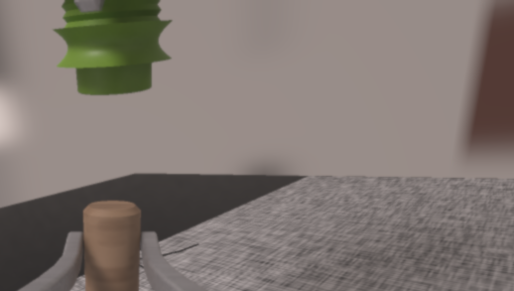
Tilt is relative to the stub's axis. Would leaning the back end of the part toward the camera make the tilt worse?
Yes
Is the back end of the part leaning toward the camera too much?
Yes
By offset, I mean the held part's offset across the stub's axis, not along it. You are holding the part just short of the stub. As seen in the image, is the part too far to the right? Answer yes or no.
Yes
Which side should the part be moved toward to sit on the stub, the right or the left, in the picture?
left
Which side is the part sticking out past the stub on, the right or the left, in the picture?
right
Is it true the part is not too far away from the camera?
No
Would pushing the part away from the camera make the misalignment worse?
Yes
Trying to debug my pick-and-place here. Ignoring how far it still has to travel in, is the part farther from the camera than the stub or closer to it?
Farther
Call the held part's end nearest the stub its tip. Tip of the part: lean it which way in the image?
Left
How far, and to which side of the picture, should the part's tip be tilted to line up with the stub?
2.4° to the left
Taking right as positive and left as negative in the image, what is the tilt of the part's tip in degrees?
2.4°
